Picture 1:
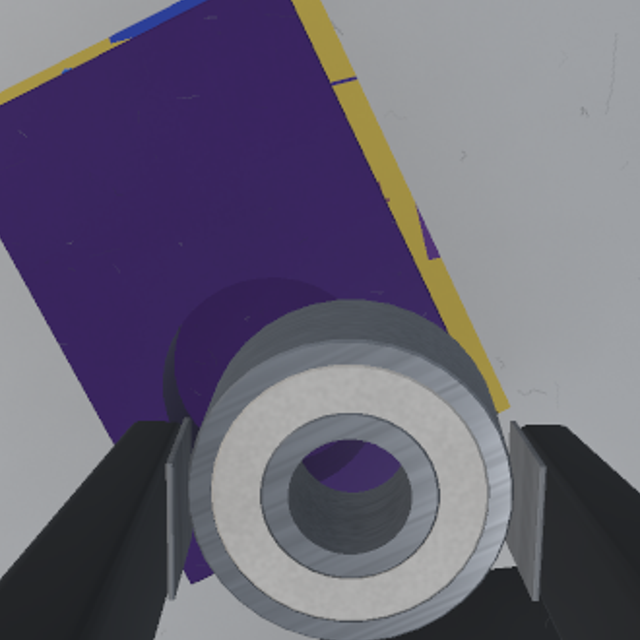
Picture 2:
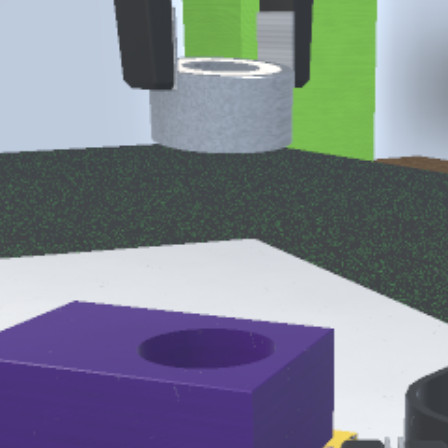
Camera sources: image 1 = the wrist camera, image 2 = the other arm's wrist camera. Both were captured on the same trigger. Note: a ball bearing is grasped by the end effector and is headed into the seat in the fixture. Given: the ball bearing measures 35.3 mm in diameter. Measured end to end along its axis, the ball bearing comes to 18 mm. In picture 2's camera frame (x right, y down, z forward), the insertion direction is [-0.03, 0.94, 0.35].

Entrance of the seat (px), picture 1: (273, 386)
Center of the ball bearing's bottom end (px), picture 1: (352, 441)
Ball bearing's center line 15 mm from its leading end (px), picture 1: (350, 488)
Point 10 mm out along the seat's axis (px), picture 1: (271, 401)
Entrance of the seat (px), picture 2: (207, 347)
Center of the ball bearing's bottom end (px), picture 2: (222, 138)
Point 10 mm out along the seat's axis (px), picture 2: (206, 310)
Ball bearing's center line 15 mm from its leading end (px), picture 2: (221, 77)
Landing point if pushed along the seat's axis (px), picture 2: (228, 335)
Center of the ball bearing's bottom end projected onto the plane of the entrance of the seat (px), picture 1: (341, 356)
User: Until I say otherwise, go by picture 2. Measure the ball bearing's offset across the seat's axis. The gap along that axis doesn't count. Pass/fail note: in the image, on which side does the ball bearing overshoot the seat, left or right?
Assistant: Right
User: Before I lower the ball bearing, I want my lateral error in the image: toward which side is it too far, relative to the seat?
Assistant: The right.
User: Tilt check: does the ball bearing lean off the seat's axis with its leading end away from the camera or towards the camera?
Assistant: Away
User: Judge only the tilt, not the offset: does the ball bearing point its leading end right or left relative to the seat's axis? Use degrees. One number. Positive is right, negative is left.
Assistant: -1
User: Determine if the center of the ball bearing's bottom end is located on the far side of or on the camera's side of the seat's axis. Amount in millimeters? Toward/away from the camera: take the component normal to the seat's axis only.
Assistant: Far side, 11 mm
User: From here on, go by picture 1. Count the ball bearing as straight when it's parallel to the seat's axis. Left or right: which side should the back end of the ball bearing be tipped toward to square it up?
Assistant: Right
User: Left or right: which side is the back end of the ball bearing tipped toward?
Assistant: Left
